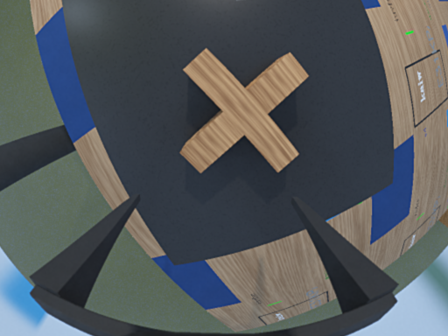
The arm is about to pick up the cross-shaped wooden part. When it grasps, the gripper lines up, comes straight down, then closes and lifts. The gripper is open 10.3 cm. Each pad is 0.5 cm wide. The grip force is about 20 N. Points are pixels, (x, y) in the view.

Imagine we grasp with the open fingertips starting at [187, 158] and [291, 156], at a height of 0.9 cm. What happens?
It slips out as the fingers close.
